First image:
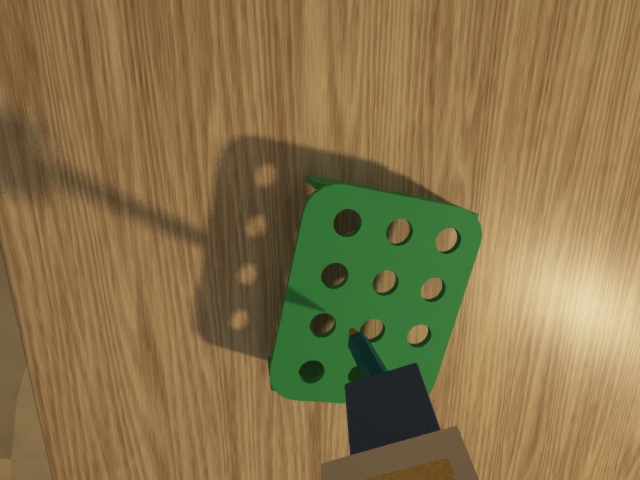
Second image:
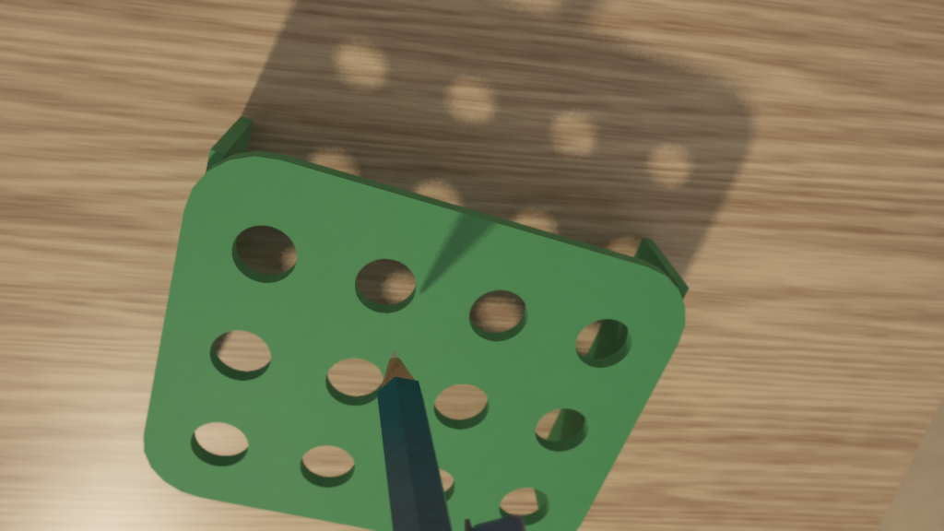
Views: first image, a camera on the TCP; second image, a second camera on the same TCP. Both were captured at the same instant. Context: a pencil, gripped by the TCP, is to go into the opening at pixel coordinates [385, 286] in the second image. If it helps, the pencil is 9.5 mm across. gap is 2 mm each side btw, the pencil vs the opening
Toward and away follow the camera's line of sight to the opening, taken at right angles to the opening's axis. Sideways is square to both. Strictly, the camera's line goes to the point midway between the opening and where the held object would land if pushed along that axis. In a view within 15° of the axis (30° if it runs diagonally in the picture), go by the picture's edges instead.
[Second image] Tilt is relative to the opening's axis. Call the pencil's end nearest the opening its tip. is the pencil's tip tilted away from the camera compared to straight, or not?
yes

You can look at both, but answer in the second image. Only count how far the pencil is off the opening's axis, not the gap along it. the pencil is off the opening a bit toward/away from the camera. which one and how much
away, 11.4 mm

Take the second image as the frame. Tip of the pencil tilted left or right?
Left

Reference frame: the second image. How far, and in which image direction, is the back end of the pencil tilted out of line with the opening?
6° to the right
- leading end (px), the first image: (349, 327)
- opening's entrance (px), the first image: (322, 325)
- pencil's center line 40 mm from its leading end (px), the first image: (371, 367)
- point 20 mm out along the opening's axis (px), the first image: (331, 346)
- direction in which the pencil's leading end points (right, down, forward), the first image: [-0.14, -0.18, 0.97]
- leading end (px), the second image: (393, 353)
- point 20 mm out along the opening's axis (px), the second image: (381, 334)
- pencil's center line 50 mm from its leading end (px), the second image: (422, 522)
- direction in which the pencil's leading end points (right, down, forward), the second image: [-0.19, -0.39, 0.90]
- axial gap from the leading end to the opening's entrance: 9.0 mm
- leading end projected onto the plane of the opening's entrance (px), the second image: (394, 331)
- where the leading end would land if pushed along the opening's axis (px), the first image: (345, 318)
